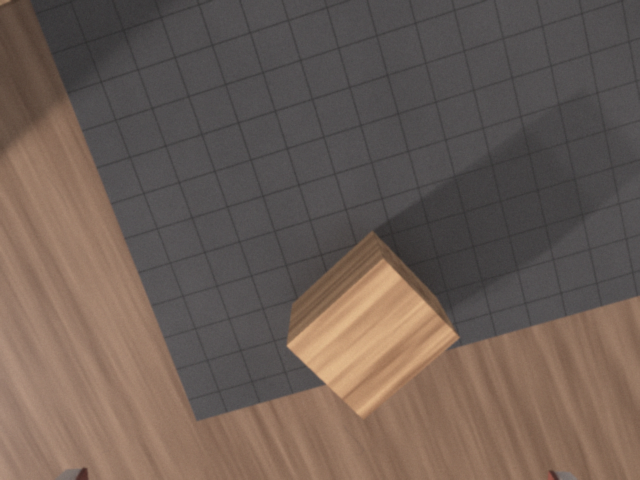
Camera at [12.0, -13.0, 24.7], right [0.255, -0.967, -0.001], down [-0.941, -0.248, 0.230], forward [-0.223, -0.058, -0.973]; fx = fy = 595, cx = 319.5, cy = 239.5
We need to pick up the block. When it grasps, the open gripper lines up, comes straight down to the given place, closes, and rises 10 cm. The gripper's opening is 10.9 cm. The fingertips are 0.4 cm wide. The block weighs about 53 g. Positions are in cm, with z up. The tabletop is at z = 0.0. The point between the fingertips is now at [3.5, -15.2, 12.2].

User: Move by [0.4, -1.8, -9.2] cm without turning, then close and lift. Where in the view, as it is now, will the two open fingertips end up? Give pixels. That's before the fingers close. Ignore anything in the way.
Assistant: [226, 330] and [507, 332]

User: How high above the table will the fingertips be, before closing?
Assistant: 3.0 cm

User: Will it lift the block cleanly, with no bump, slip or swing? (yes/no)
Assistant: yes

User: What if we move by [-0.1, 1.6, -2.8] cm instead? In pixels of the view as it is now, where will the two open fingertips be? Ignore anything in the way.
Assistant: [70, 403] and [457, 405]

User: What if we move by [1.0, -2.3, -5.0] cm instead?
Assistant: [225, 367] and [569, 369]
